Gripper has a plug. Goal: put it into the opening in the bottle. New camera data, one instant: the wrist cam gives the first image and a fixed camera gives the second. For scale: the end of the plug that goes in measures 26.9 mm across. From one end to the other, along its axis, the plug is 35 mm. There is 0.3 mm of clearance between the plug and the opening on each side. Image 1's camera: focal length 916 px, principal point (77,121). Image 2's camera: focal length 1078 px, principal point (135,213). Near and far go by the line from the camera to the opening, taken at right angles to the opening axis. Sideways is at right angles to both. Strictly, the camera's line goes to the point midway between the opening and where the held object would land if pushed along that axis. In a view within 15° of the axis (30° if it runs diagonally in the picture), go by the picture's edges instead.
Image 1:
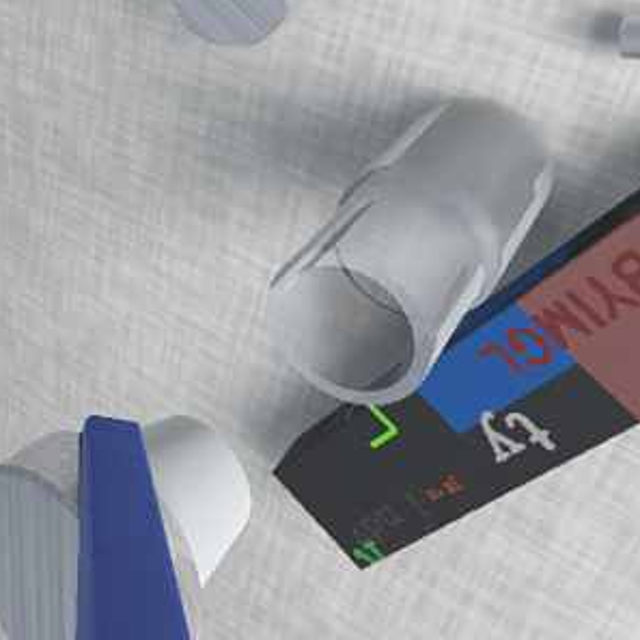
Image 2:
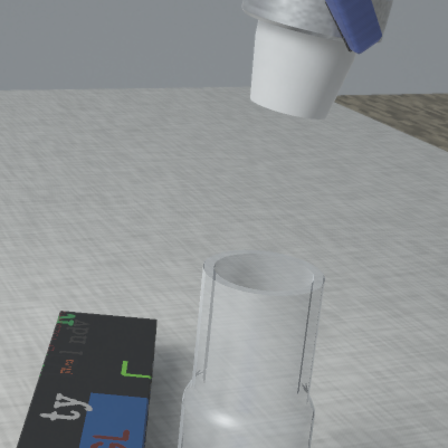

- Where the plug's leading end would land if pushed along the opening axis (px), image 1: (308,343)
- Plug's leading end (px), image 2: (288,107)
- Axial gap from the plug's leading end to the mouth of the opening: 44.4 mm
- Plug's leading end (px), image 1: (198,474)
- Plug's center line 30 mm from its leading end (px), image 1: (71,575)
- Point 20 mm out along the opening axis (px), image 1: (301,383)
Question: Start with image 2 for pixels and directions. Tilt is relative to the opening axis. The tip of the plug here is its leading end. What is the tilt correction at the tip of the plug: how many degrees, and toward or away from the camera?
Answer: 2° away from the camera
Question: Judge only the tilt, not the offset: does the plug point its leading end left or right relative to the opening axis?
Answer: Left
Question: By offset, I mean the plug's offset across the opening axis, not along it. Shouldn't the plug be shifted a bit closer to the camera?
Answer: Yes
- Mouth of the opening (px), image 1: (344,329)
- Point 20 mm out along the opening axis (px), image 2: (271,202)
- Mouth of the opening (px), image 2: (263,271)
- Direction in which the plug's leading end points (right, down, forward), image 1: [0.70, -0.23, 0.67]
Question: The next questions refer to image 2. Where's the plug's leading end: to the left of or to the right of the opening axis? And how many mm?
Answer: Right, 1.4 mm
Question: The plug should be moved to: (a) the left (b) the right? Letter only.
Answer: a
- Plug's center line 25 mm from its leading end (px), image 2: (313,15)
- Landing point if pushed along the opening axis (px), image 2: (270,260)
